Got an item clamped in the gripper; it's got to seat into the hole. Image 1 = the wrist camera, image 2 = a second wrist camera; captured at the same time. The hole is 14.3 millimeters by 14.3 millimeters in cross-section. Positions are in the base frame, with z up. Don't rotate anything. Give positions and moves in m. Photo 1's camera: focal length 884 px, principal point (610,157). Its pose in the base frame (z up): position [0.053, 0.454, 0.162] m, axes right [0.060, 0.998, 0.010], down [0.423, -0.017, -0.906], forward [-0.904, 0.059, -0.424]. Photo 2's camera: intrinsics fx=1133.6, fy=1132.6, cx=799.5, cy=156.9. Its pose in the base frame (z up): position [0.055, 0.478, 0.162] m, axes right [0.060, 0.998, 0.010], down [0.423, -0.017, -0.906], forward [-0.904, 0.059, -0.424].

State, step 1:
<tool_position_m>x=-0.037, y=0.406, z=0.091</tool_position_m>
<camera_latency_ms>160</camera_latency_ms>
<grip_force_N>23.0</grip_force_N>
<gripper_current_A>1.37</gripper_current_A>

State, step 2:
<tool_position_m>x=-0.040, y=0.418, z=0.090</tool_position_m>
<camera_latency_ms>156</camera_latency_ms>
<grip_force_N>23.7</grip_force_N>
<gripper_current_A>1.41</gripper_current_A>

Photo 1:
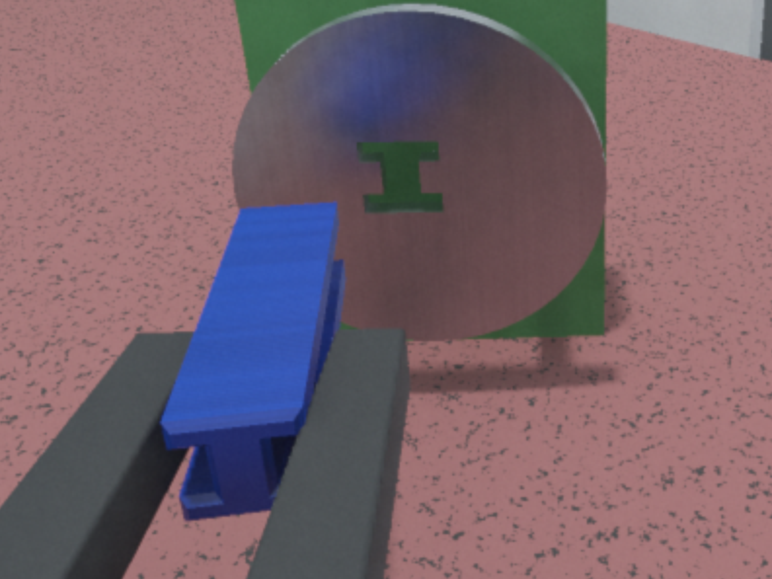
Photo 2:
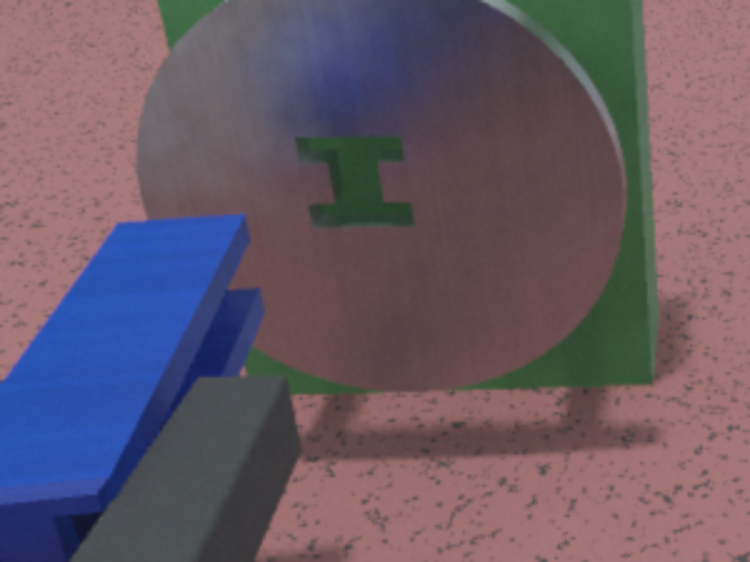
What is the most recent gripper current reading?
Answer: 1.41 A
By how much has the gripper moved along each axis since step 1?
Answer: x=-0.003, y=0.012, z=-0.001
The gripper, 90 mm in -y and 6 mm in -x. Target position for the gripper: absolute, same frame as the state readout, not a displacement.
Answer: x=-0.046, y=0.328, z=0.090
